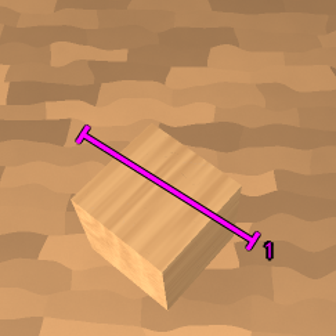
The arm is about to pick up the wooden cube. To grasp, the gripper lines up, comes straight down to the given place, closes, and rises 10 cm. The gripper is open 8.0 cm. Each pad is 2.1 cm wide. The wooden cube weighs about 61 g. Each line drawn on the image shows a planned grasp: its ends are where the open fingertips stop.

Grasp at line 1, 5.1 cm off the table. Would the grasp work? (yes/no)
no
